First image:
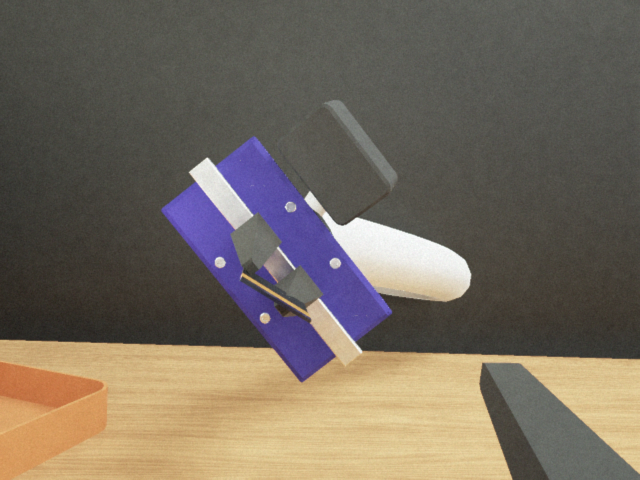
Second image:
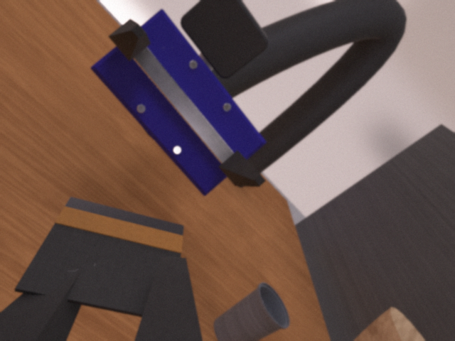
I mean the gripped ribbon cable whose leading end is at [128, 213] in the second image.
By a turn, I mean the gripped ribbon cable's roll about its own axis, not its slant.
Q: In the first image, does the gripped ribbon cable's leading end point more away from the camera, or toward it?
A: Toward

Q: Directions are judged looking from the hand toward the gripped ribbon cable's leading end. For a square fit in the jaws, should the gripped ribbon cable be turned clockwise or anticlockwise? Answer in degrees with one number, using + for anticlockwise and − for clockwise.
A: +19
